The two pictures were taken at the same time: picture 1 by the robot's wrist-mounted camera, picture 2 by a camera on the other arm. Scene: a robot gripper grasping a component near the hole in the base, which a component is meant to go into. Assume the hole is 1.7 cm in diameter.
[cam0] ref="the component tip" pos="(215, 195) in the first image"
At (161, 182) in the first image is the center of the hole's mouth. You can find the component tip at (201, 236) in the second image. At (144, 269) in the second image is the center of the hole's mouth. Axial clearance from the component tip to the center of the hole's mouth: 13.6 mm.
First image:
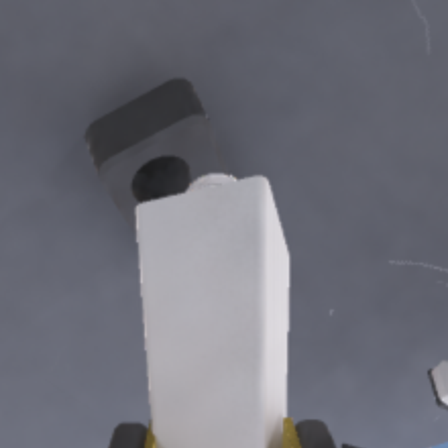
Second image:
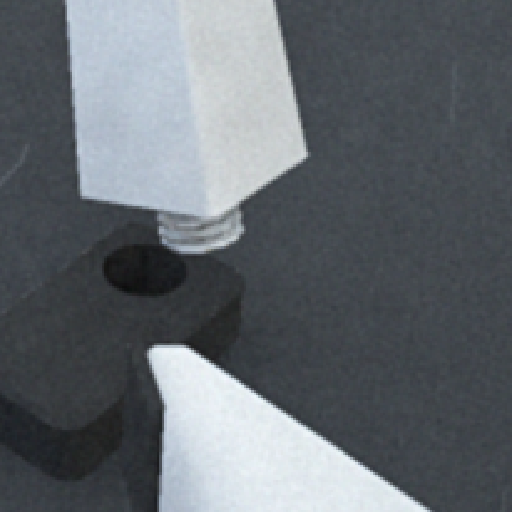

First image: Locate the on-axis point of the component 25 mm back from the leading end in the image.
(217, 277)
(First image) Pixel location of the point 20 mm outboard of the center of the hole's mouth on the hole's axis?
(184, 239)
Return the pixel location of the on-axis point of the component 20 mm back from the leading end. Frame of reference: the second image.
(187, 139)
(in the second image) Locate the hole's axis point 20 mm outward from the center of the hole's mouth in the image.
(149, 190)
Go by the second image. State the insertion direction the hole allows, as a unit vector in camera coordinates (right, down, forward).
[0.04, 0.81, 0.58]
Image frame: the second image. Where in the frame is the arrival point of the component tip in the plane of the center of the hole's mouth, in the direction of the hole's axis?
(196, 290)
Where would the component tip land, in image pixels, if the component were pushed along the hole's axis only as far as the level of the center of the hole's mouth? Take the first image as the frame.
(198, 157)
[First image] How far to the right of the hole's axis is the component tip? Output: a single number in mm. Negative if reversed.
11.6
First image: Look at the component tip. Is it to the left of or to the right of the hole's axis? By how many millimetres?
Right, 11.6 mm
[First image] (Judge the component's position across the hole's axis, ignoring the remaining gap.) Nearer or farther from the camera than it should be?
nearer
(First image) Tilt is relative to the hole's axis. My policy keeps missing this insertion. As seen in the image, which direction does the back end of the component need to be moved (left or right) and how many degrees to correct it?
Right, 17.4 degrees
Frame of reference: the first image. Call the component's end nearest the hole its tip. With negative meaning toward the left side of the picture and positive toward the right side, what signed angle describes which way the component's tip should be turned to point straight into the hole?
-17.4°
